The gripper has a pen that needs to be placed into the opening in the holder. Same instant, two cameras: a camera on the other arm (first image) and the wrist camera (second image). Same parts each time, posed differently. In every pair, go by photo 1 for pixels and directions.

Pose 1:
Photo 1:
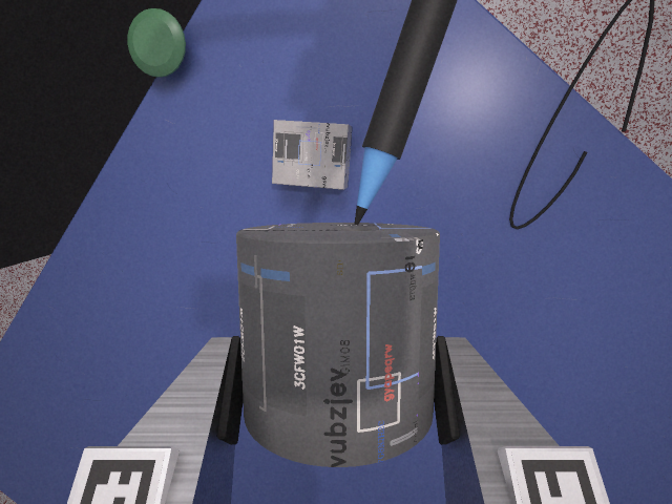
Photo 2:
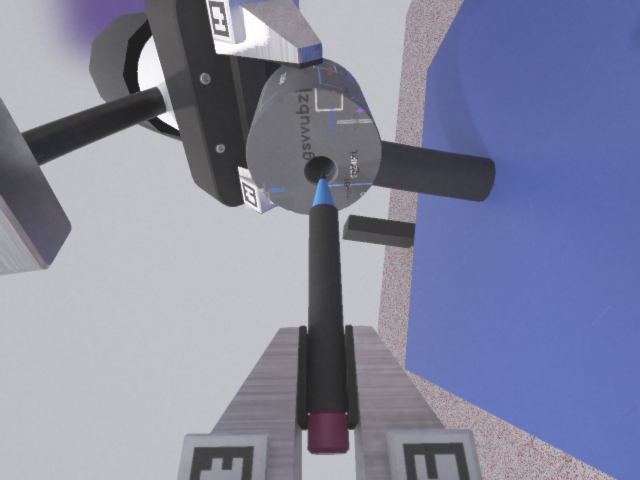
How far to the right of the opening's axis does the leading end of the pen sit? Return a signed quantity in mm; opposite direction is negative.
-0.2
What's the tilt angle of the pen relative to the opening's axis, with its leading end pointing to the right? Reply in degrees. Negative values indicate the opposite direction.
-19
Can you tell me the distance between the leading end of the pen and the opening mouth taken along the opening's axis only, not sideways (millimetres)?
1.1

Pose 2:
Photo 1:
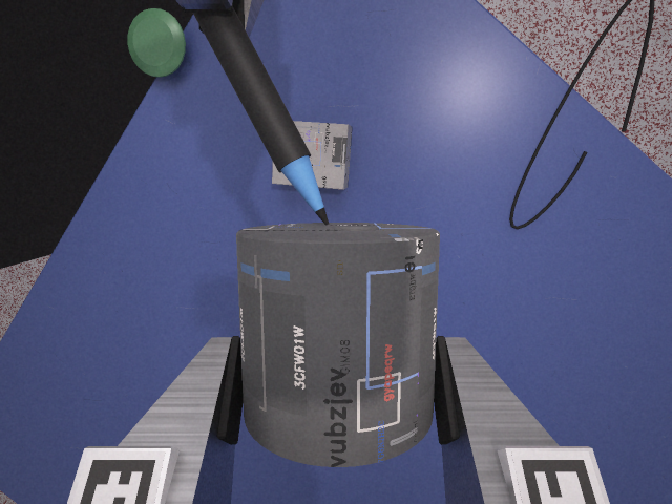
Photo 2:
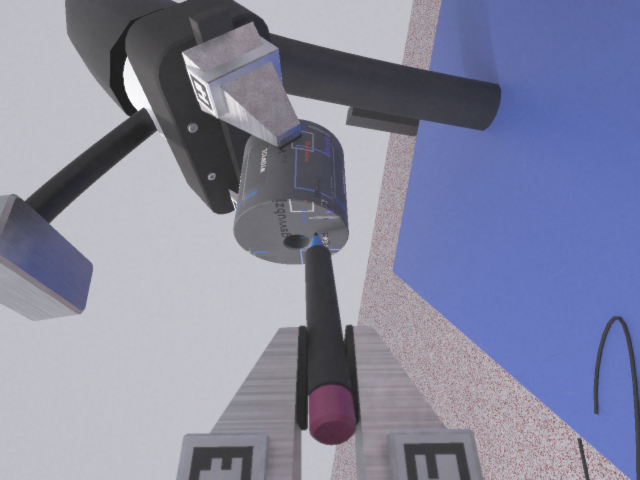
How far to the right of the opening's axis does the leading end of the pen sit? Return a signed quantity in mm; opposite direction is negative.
-8.0
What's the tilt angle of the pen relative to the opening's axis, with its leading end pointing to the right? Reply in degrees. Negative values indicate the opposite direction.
28
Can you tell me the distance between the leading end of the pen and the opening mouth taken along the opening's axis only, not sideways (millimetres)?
0.4

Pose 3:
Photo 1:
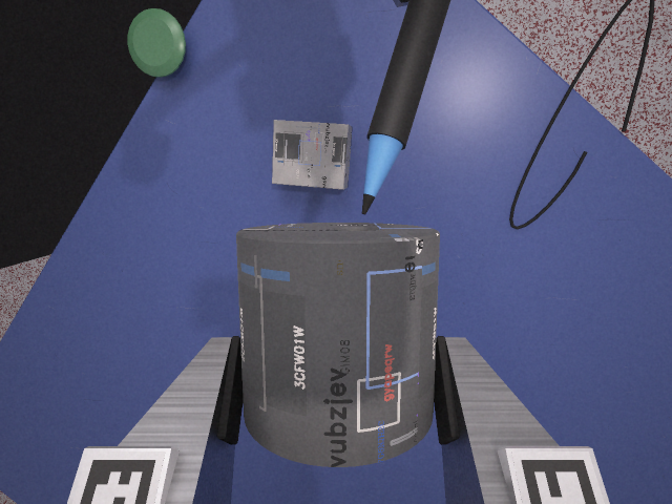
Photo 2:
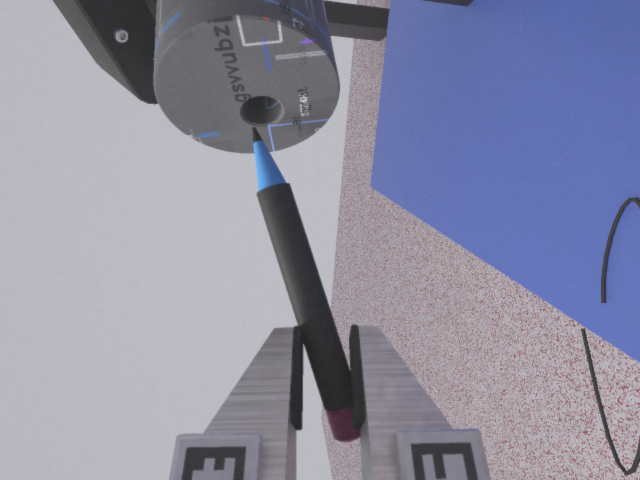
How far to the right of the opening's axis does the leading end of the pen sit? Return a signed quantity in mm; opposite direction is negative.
1.8
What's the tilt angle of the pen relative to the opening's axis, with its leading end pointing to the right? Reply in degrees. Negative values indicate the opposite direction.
-17
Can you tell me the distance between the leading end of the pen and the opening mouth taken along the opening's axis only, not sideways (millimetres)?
4.0

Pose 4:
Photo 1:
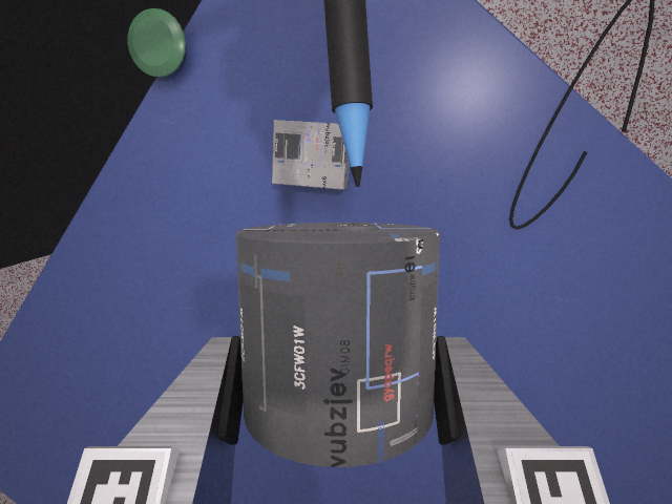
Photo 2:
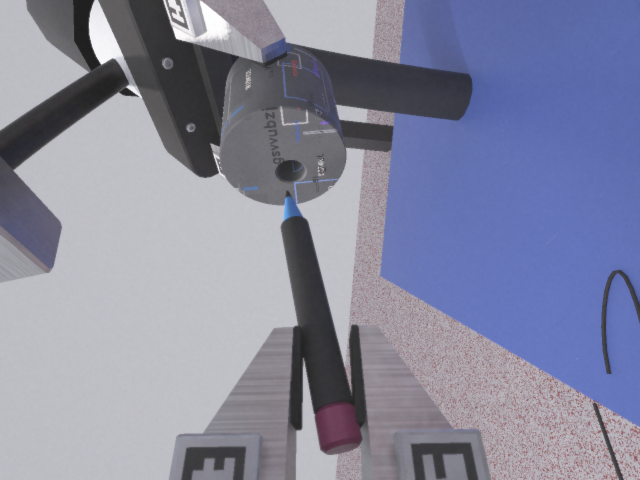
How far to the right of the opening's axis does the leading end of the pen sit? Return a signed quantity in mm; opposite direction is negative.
0.2
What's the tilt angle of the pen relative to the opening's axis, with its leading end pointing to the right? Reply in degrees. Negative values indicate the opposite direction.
4
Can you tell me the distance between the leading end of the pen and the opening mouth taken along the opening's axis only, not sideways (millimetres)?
10.9

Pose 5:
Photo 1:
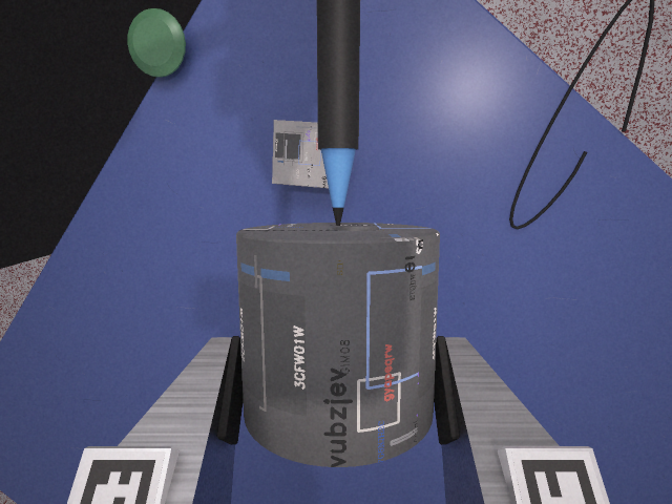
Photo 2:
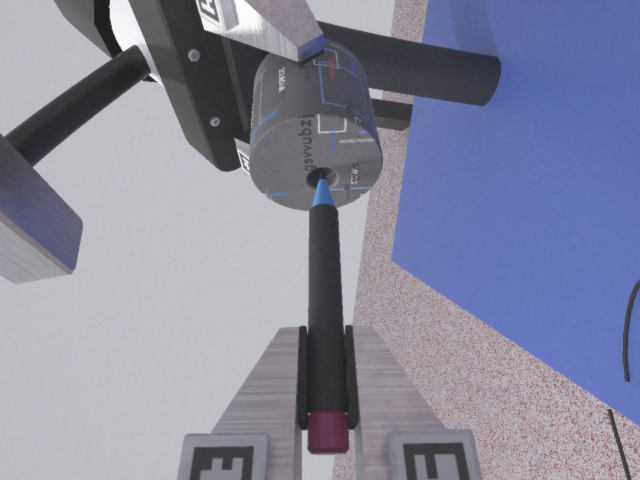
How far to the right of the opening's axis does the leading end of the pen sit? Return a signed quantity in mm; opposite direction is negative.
-4.9
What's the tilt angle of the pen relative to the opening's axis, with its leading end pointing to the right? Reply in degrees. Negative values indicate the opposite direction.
0
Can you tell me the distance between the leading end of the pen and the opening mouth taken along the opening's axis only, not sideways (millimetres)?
0.8
